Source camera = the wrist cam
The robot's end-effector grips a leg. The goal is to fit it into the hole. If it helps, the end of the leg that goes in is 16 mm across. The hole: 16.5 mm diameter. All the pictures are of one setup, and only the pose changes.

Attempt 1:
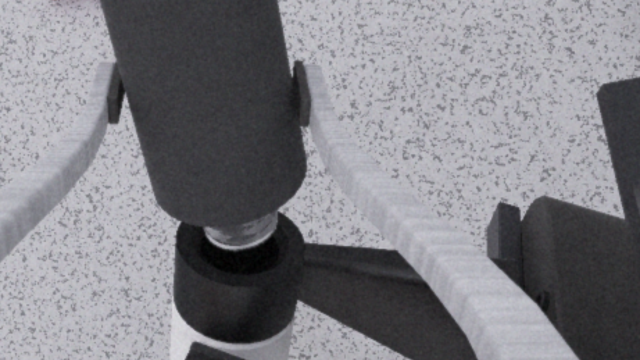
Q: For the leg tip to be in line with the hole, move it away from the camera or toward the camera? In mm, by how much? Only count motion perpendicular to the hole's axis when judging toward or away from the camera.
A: toward, 2.5 mm
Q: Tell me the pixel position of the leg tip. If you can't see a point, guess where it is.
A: (241, 224)
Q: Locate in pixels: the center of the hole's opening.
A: (240, 240)

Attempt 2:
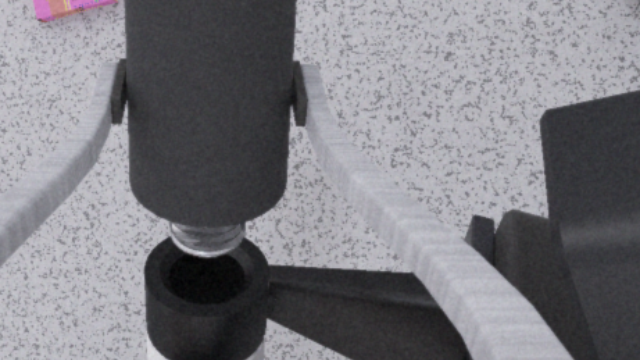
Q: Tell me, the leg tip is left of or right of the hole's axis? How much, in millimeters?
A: 0.0 mm
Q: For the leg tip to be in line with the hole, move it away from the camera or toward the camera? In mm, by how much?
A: 0.0 mm
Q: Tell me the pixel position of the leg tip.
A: (207, 232)
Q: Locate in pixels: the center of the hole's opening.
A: (206, 269)

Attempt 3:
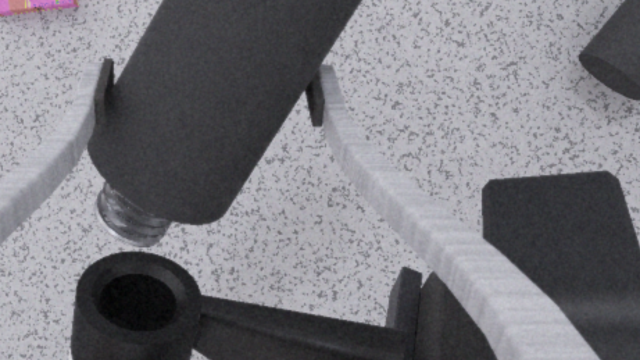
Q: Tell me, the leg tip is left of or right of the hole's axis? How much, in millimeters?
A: left, 4.7 mm
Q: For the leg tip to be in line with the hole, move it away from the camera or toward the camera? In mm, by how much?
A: toward, 1.5 mm
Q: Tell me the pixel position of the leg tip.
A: (127, 220)
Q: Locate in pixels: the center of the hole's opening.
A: (139, 294)

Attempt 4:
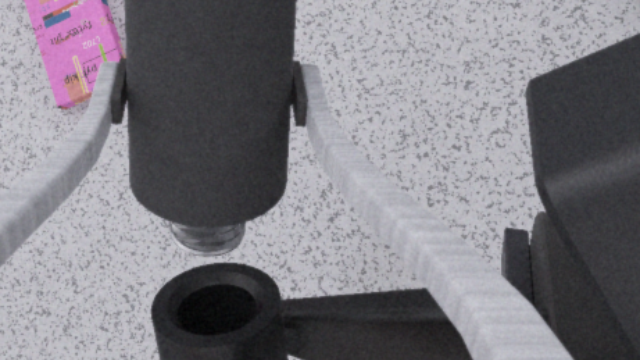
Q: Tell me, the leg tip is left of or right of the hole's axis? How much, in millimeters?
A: right, 0.6 mm
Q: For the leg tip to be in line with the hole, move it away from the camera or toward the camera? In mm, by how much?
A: toward, 6.2 mm
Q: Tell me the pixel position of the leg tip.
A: (207, 232)
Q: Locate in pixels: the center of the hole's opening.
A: (215, 301)

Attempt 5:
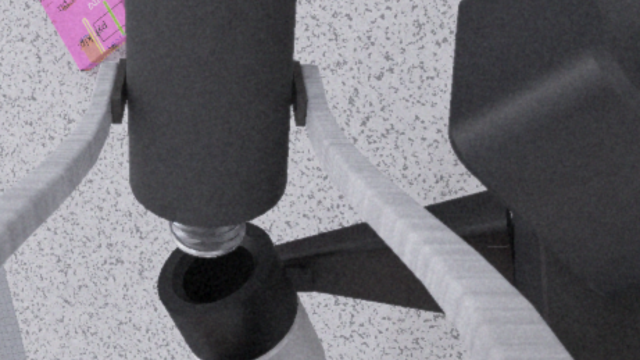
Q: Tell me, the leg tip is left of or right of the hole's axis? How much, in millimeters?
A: right, 2.0 mm
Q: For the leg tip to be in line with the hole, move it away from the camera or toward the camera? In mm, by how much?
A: away, 0.9 mm
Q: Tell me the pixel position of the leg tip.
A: (207, 232)
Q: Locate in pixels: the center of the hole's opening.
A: (214, 266)

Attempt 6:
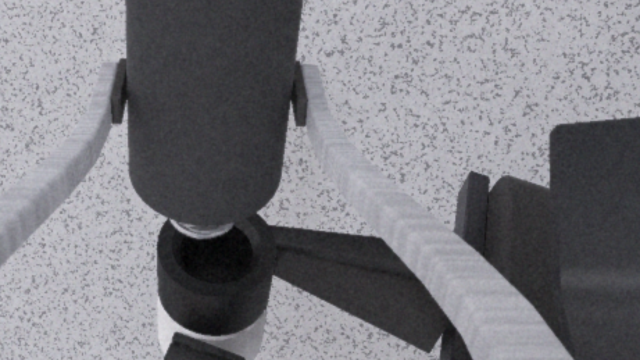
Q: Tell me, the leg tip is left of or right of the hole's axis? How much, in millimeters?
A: left, 3.5 mm
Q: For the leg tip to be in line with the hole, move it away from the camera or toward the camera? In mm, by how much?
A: toward, 0.4 mm
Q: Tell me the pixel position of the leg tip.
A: (202, 210)
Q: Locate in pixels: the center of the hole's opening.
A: (216, 245)
